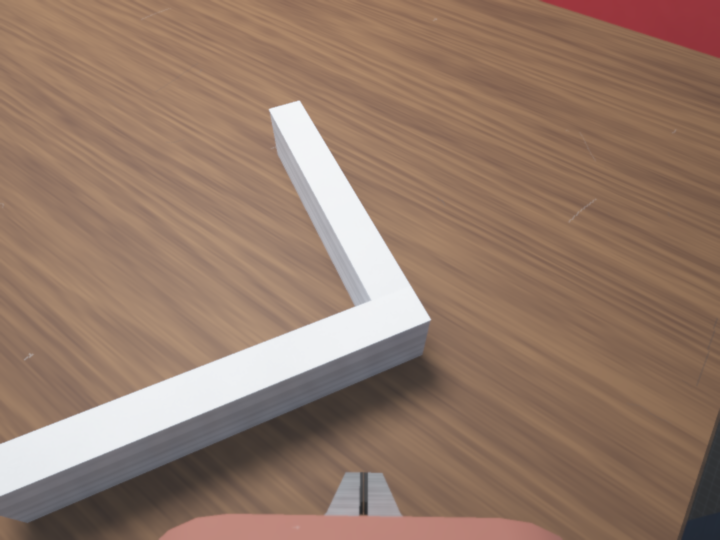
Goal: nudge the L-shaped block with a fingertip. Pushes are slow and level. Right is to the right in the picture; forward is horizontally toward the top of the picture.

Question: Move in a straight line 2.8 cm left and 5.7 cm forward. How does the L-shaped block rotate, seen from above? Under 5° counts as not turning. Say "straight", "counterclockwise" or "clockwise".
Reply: straight

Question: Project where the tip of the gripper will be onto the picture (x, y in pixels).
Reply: (292, 329)

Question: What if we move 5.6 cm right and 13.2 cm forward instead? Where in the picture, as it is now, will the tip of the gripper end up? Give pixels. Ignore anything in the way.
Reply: (477, 192)

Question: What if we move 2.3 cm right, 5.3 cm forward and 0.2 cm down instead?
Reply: (420, 338)
